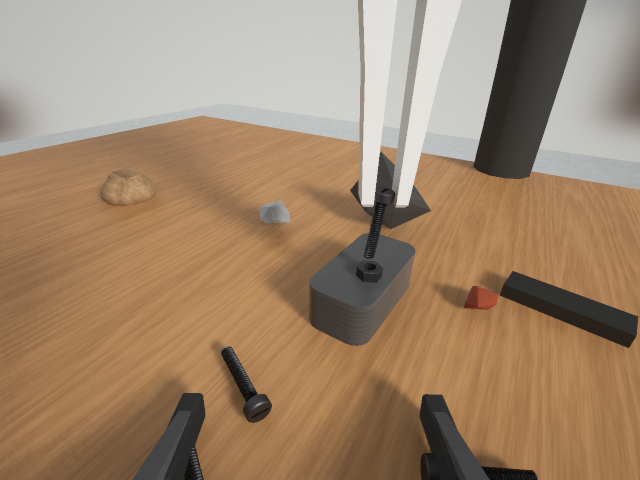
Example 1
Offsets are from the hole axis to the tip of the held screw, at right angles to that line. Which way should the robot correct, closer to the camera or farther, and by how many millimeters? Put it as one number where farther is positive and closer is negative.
-4.1 mm
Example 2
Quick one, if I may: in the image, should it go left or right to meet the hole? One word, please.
right
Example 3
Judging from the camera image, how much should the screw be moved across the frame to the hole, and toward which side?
1.3 mm toward the right
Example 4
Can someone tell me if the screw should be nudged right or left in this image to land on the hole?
It should be nudged right.
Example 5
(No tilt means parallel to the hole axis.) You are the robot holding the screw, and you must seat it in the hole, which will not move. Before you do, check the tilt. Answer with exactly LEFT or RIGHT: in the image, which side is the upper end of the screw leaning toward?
RIGHT
